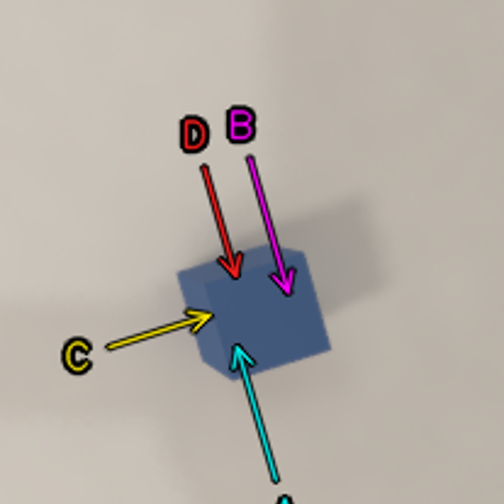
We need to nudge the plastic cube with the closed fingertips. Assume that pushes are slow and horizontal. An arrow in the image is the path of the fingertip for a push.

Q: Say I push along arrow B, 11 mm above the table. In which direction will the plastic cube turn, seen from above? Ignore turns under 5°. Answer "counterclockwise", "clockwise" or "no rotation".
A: clockwise
